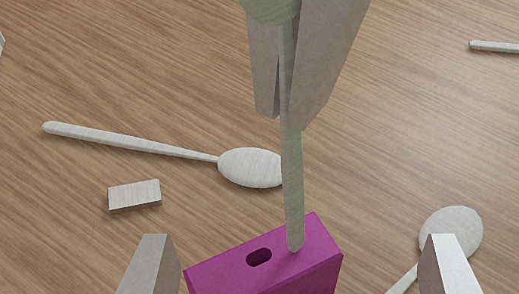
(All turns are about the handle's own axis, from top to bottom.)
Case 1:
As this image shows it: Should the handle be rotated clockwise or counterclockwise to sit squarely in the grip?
counterclockwise
